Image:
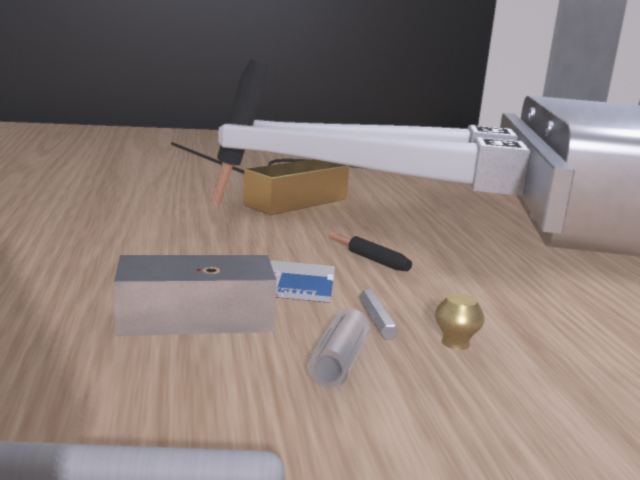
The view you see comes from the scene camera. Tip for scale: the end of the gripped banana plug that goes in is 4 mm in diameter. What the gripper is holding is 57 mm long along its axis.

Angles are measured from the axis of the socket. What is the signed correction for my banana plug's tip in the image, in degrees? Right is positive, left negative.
14.5°

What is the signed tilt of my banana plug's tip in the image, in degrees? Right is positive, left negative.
-14.5°

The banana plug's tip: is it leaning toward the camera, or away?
away

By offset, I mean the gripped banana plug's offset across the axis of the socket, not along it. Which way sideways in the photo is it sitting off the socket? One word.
right

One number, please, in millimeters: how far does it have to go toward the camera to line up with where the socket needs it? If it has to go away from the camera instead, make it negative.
-3 mm
